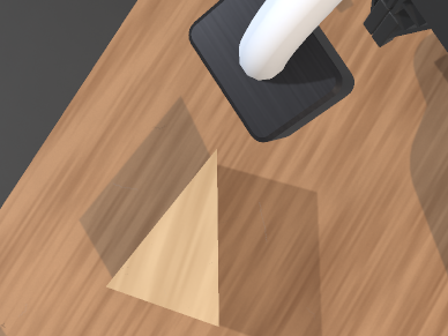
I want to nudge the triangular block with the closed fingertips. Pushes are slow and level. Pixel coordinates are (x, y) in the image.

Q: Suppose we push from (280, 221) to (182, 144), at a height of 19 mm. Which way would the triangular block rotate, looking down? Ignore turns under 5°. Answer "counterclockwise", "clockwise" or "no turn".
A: counterclockwise
